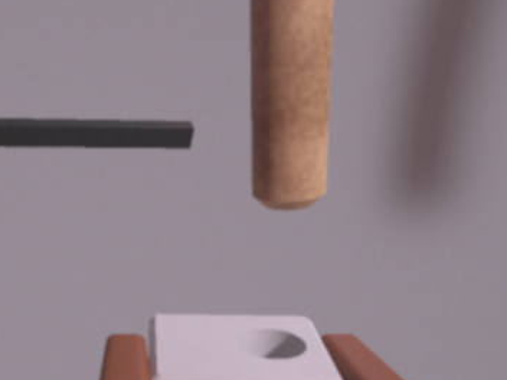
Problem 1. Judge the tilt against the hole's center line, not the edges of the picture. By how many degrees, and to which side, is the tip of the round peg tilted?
5.7° to the right
